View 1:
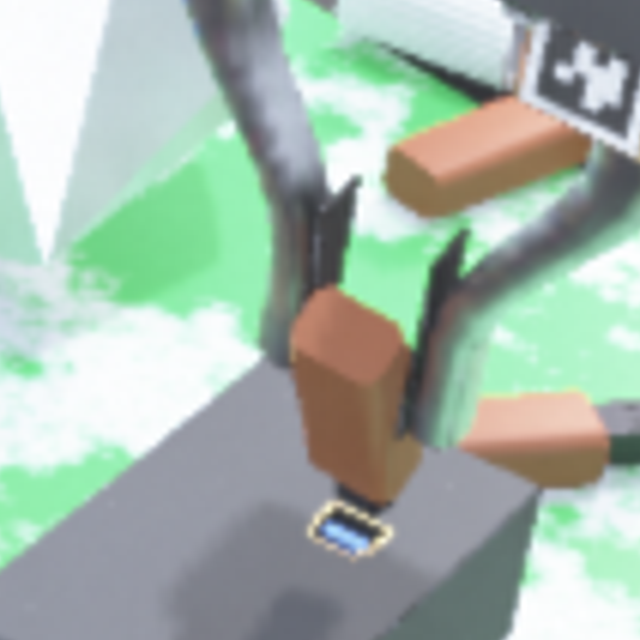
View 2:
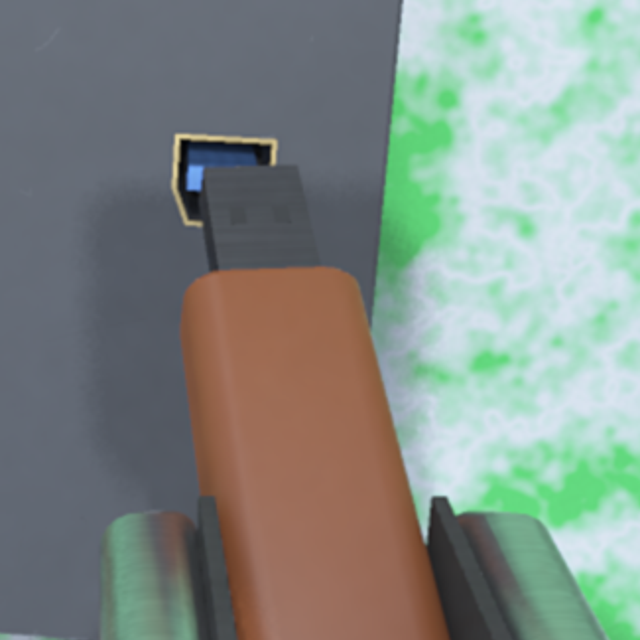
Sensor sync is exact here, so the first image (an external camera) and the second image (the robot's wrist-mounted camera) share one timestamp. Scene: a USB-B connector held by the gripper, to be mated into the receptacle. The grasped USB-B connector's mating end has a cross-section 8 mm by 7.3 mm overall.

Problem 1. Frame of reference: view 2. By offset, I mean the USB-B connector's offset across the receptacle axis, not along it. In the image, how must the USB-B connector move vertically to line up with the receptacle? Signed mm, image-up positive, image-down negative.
-1.0 mm
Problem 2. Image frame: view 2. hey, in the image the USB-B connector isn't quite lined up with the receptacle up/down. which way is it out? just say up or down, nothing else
up
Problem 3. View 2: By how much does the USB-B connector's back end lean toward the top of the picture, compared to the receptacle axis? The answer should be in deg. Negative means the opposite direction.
-33
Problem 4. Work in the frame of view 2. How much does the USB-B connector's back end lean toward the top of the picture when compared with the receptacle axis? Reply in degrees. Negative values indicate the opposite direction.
-33
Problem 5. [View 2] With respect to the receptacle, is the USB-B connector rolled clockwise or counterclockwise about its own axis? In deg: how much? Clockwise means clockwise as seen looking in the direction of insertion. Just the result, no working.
Counterclockwise, 2°
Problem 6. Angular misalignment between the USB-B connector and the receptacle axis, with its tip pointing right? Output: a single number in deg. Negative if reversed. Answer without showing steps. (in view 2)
-7
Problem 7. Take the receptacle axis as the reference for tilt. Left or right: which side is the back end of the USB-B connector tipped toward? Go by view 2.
Right
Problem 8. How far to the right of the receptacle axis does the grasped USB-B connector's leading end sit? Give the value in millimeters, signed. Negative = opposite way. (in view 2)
1.7
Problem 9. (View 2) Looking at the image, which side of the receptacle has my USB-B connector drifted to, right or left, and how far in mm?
Right, 1.7 mm
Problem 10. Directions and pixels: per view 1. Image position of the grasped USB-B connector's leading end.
(369, 487)
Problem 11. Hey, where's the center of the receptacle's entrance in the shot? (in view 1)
(347, 531)
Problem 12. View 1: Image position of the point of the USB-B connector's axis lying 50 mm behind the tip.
(348, 343)
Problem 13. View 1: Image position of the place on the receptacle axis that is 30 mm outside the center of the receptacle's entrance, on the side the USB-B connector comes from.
(379, 349)
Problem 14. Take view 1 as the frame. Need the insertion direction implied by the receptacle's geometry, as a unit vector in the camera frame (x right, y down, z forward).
[-0.11, 0.86, 0.50]
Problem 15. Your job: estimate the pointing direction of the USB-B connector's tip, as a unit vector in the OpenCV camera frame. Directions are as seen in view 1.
[0.11, 0.47, 0.88]
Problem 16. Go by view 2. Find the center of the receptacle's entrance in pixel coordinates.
(222, 182)
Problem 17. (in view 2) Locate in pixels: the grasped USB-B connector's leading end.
(245, 193)
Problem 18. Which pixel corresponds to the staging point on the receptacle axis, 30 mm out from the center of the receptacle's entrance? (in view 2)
(236, 289)
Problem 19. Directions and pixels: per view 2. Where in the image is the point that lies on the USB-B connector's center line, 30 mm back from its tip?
(306, 516)
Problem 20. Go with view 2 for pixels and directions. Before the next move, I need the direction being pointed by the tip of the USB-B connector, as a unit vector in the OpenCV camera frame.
[-0.05, -0.71, 0.70]
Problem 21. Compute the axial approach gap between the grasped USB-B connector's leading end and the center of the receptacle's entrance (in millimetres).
7.7 mm
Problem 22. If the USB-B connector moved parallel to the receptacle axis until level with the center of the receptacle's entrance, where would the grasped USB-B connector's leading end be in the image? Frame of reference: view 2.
(241, 171)
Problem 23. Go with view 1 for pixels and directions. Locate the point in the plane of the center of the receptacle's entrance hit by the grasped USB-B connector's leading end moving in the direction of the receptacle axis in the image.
(361, 533)
